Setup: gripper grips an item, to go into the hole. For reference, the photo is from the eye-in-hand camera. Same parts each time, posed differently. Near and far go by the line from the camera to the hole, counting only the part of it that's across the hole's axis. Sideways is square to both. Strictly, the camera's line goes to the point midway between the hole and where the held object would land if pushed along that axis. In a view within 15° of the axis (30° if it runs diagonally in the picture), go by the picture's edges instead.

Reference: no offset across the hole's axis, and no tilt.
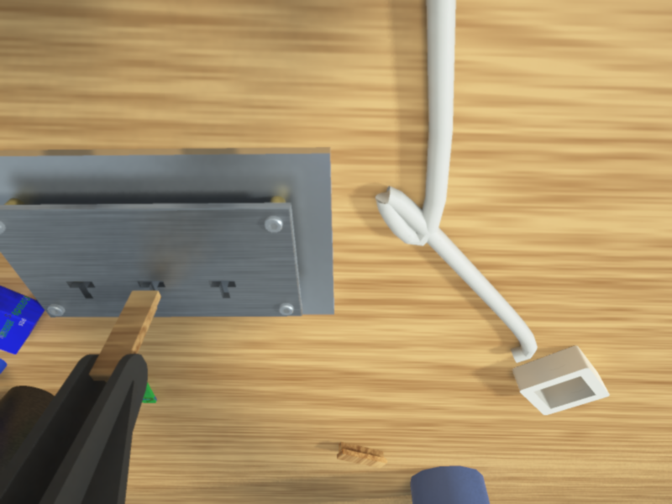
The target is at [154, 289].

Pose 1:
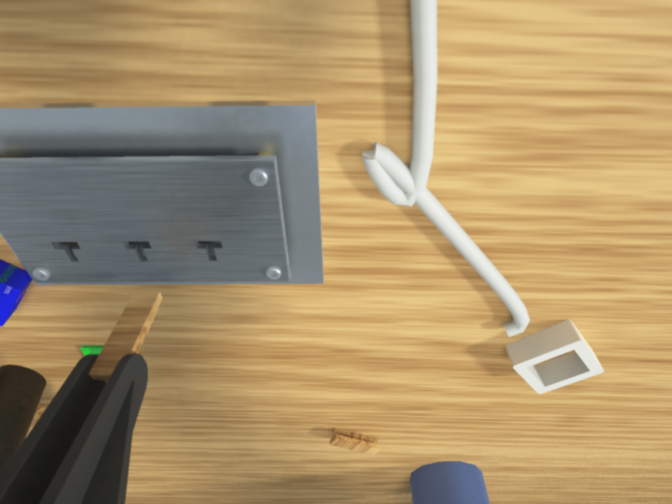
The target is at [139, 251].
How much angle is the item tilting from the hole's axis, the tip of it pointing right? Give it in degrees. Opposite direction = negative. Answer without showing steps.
0.6
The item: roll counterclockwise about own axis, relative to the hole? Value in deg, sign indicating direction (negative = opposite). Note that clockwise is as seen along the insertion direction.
0.0
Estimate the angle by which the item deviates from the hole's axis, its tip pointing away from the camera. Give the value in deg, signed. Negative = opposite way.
-0.4
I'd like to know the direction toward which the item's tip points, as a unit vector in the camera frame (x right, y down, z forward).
[0.02, -0.65, 0.76]

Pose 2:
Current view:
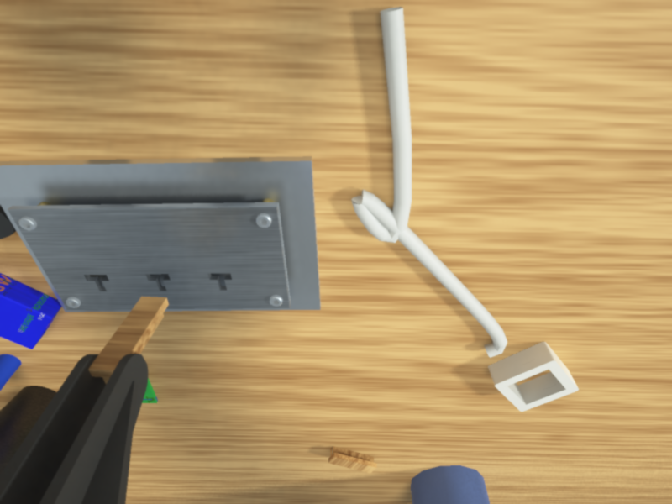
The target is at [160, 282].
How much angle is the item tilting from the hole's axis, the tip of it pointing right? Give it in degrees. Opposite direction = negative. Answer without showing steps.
5.1
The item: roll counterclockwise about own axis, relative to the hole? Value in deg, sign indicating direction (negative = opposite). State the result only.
-1.3
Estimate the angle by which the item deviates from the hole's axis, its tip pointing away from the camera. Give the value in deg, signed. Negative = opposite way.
0.8
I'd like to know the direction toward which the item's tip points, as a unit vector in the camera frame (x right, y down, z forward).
[0.07, -0.55, 0.83]

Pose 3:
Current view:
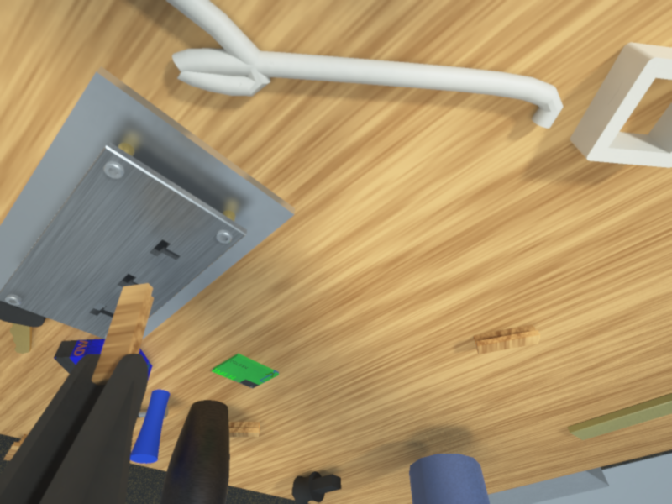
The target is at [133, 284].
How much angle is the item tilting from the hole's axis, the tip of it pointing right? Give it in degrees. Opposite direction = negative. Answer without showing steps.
-2.9
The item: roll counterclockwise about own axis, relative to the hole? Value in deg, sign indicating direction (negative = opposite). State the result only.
-32.6
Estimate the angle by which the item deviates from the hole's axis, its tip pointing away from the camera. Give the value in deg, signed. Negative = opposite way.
-6.1
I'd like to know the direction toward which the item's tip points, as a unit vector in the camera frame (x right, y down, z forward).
[-0.04, -0.79, 0.62]

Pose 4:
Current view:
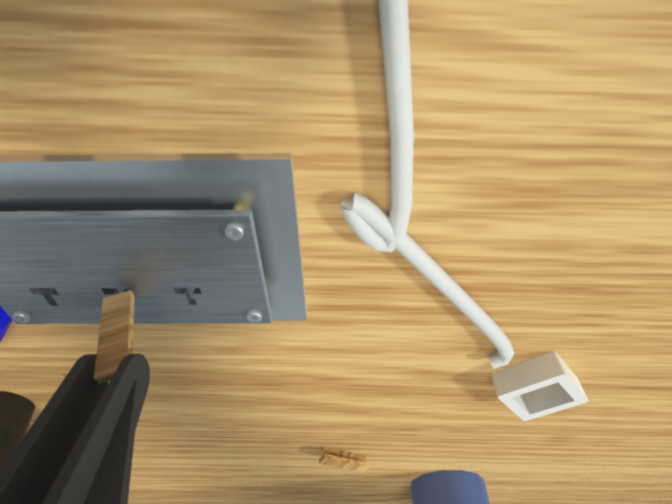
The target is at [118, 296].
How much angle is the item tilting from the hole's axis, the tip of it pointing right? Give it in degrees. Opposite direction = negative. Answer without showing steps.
-15.5
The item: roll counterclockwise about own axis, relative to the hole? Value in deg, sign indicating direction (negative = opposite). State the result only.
3.0
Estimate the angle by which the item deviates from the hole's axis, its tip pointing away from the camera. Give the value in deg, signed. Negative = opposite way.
11.8
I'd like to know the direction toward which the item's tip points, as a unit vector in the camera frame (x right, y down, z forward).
[-0.33, -0.63, 0.71]

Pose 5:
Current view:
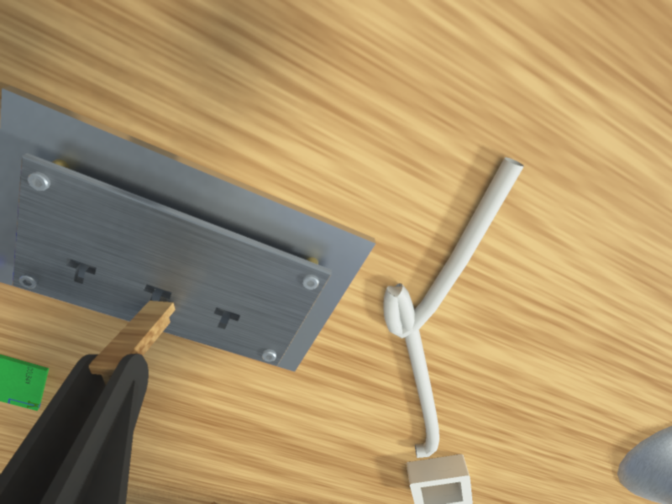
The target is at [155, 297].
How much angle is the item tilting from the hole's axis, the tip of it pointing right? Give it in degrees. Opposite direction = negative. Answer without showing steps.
10.4
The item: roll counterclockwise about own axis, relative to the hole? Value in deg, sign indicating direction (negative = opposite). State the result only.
26.9
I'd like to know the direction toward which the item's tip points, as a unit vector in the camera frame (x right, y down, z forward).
[0.14, -0.47, 0.87]

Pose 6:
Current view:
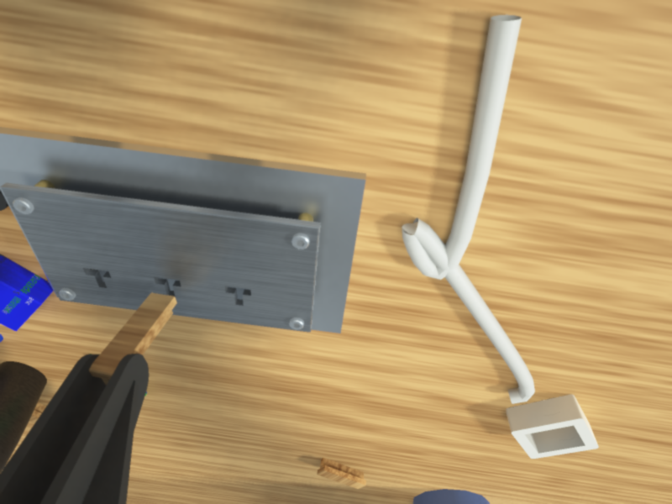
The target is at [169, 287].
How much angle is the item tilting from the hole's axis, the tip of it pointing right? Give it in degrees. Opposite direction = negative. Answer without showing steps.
7.5
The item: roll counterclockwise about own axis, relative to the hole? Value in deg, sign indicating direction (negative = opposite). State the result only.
6.1
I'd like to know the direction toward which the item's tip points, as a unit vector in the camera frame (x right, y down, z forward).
[0.21, -0.60, 0.77]

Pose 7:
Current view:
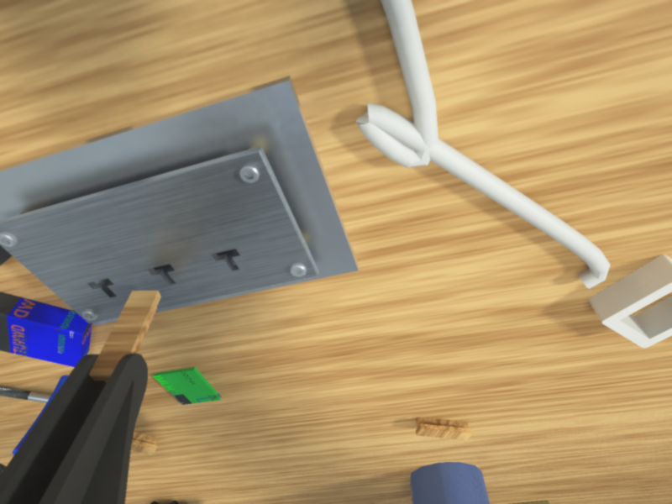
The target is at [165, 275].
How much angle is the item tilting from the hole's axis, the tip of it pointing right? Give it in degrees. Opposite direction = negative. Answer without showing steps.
0.0
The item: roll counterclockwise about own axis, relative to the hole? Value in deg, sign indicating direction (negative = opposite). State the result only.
-15.9
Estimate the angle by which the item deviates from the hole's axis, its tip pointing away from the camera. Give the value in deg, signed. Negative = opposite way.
0.0
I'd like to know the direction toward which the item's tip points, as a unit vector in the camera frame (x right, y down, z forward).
[0.01, -0.67, 0.74]
